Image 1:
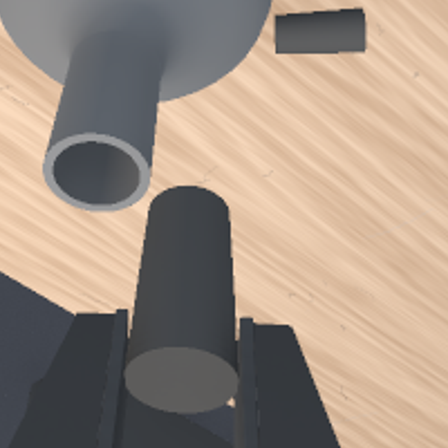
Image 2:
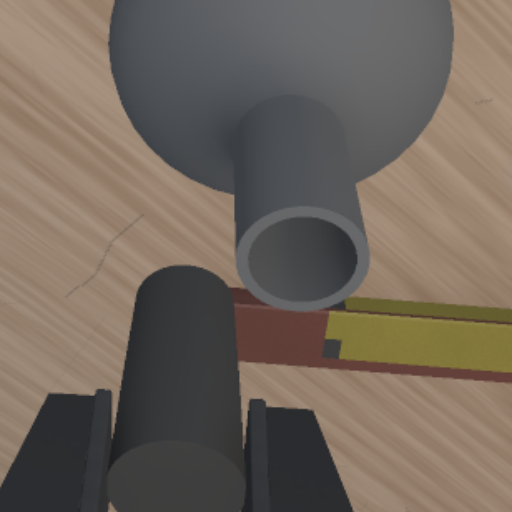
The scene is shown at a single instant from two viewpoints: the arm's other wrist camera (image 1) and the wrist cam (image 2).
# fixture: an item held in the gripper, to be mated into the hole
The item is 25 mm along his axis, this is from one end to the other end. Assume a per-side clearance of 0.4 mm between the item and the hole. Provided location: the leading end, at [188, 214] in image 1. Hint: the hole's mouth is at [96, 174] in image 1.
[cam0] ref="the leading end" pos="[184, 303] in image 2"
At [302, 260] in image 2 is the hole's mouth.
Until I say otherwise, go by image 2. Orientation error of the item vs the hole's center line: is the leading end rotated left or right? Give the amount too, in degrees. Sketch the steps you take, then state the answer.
Leading end at [184, 303]
20 mm back along its center line: [177, 445]
If it were straight, that would be at [177, 445]
The difference has a component of 0.0 px left
At about 10.37 px/mm, that's 0.0 / 10.37 = 0.0 mm
Its tail end leans asin(0.0 / 20) = 0° that way
So: 0°
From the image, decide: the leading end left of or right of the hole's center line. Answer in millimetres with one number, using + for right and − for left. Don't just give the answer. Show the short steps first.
Leading end at [184, 303], hole at [302, 260]
Gap along the axis ≈ 7.7 mm
Pushed straight in, it lands at [186, 260]
Its miss has a component of 115.8 px left
Scale that way ≈ 8.34 px/mm
Offset = 115.8 / 8.34 = 13.9 mm
So: -13.9
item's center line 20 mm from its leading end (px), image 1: [182, 342]
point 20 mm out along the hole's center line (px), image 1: [75, 286]
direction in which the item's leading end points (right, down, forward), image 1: [0.07, -0.58, 0.81]
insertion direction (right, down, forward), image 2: [0.07, -0.47, 0.88]
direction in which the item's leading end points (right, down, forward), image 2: [0.07, -0.47, 0.88]
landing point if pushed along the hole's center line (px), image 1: [190, 175]
